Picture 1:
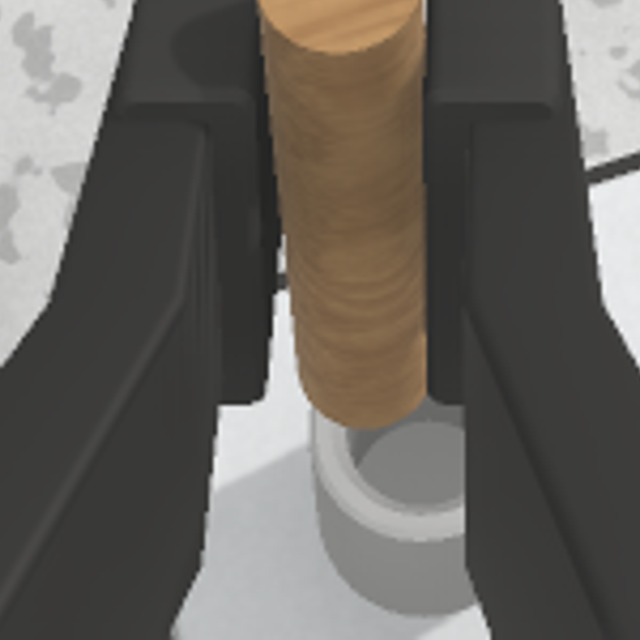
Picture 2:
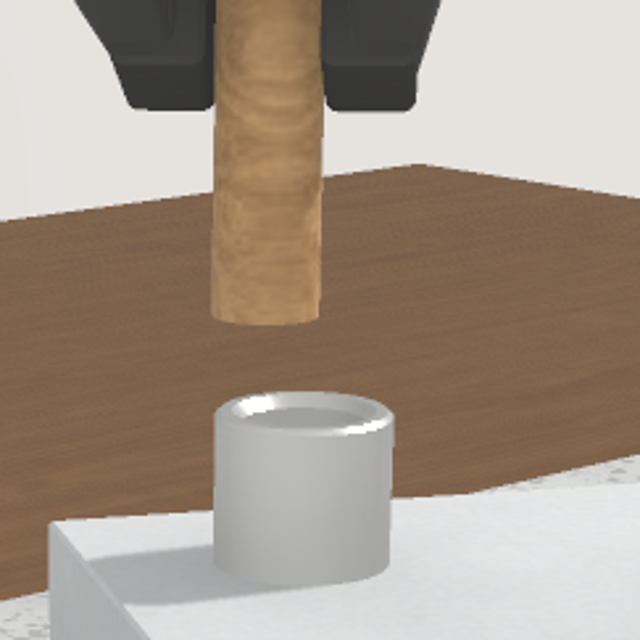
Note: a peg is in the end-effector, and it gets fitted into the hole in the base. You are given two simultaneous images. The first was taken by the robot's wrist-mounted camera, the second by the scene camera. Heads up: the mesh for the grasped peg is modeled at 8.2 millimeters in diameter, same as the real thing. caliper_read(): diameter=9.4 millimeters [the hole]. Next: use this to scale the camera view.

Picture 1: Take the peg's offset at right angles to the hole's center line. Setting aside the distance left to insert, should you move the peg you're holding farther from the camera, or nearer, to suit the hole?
Nearer
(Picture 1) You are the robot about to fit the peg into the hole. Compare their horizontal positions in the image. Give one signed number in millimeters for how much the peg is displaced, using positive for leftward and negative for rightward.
+3.1 mm
